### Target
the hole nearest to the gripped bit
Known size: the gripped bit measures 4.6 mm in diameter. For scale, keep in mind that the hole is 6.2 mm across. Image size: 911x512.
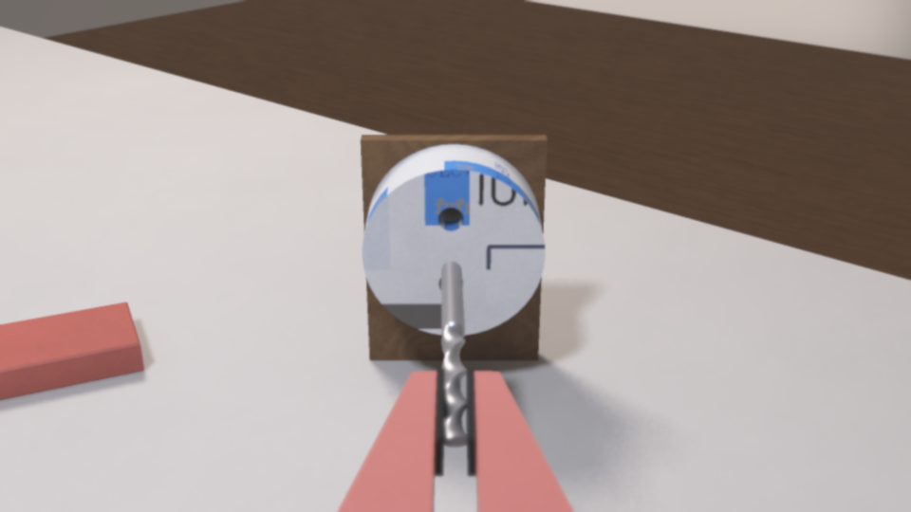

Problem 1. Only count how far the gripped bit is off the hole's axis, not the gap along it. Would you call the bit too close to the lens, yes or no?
No
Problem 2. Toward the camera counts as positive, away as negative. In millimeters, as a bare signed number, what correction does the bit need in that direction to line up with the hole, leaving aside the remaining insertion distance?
3.8
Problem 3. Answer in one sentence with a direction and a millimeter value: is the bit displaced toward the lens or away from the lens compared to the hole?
It is displaced 3.8 mm away from the lens.
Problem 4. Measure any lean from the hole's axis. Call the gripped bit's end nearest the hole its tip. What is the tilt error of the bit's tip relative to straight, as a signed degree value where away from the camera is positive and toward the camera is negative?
+2.0°
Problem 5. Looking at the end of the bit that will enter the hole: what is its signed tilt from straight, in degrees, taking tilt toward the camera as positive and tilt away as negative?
-2.0°
